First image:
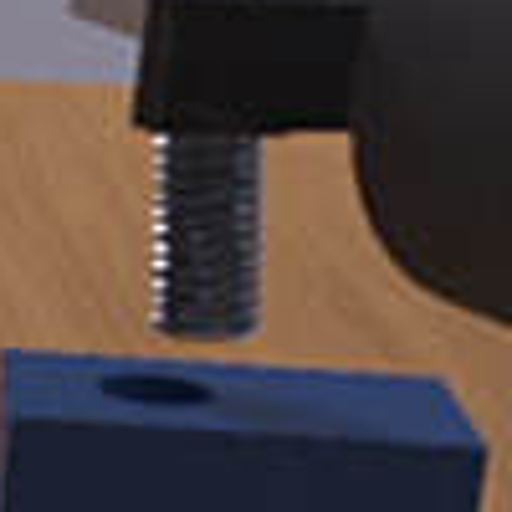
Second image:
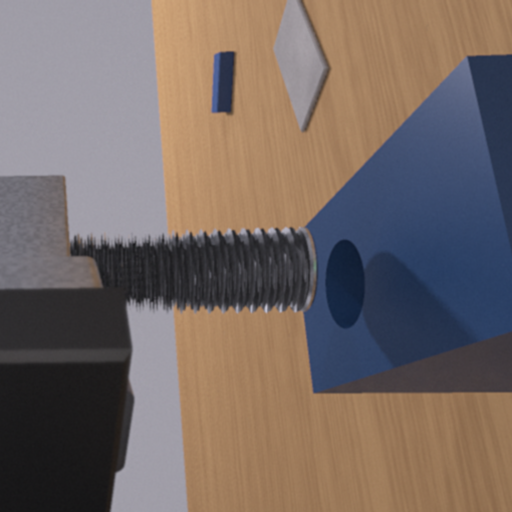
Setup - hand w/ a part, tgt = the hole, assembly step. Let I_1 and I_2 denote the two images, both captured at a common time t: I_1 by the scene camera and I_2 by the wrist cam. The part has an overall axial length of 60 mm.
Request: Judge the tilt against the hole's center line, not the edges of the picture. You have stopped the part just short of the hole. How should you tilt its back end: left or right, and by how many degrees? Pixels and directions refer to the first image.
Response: Right, 4.9°

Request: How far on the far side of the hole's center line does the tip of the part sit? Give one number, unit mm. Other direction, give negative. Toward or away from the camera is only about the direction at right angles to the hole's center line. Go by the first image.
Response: 2

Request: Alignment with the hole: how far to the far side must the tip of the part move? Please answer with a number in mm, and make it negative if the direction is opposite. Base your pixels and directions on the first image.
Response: -2

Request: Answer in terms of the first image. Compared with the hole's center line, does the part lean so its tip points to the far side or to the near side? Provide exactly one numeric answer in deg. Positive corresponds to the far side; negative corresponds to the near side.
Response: -0.7
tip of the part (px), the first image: (205, 330)
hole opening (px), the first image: (156, 390)
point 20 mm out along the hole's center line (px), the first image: (170, 255)
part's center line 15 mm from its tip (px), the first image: (207, 227)
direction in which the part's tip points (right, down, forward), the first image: [0.03, 0.95, 0.30]
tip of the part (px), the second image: (305, 269)
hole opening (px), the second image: (343, 284)
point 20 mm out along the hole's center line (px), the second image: (237, 285)
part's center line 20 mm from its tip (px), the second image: (193, 271)
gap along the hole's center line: 9 mm
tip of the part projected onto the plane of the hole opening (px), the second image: (357, 268)
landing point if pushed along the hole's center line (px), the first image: (198, 391)
